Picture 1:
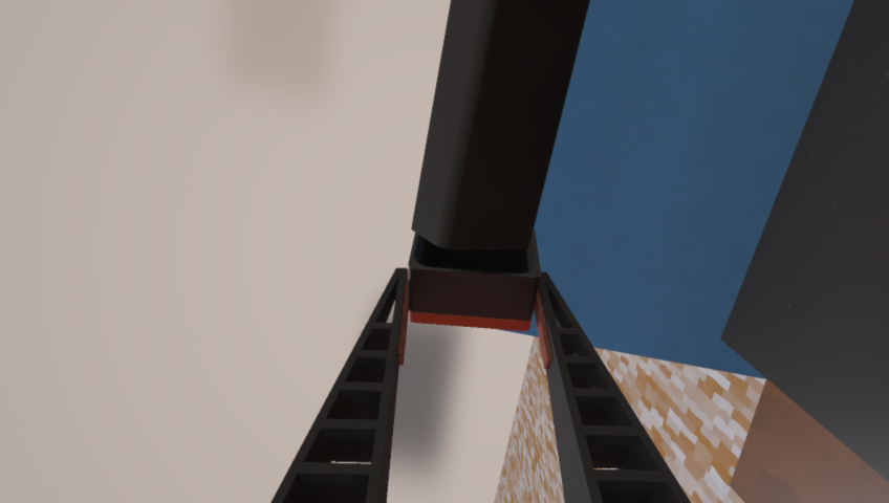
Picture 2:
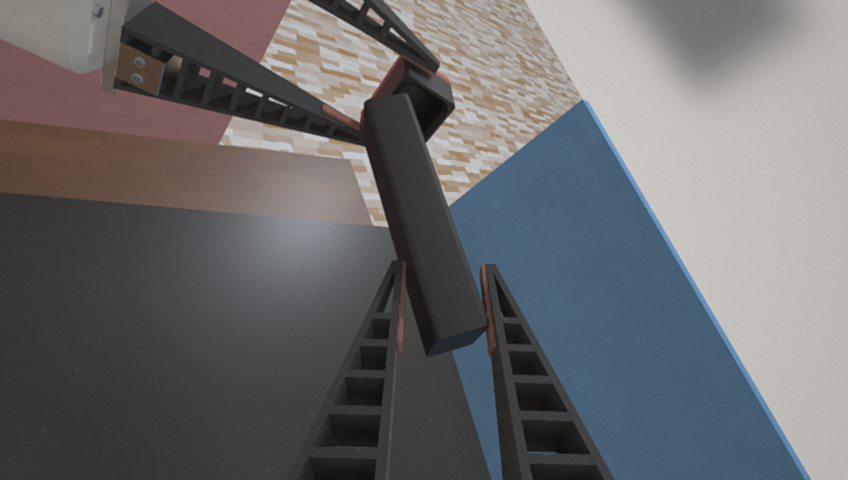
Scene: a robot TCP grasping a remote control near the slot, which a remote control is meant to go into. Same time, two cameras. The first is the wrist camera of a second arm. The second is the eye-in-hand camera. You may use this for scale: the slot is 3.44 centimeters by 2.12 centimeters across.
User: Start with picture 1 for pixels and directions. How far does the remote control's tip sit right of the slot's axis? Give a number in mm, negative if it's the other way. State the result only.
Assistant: -1.6
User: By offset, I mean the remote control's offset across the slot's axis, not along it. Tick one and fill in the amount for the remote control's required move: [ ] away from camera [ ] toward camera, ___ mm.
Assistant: Away from camera, 12.4 mm
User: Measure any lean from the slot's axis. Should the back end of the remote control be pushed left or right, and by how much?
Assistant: Left, 7°
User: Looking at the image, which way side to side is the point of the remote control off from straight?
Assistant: Left
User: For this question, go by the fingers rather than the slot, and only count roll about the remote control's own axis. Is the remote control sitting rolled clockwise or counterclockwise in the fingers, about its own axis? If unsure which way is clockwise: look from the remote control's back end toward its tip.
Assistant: Clockwise
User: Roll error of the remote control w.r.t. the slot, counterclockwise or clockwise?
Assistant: Counterclockwise
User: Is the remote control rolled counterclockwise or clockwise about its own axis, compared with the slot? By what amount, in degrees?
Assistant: Counterclockwise, 33 degrees
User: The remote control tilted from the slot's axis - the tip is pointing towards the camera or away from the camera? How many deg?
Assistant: Towards, 22 degrees
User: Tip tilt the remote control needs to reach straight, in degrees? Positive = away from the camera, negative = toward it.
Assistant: +22°
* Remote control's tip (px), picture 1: (470, 238)
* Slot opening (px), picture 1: (475, 246)
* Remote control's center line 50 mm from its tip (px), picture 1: (508, 57)
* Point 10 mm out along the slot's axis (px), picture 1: (477, 220)
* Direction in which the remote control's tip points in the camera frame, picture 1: [-0.19, 0.95, 0.27]
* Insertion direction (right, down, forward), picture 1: [-0.04, 0.80, 0.61]
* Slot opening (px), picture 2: (406, 124)
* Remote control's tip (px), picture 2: (385, 122)
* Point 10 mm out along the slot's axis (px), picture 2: (406, 136)
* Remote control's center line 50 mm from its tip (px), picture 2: (418, 224)
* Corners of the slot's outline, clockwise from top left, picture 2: (408, 83), (447, 108), (404, 159), (366, 140)
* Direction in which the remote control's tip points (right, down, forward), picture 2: [-0.29, -0.88, 0.37]
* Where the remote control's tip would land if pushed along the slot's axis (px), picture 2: (385, 107)
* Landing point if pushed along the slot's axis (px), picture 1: (468, 269)
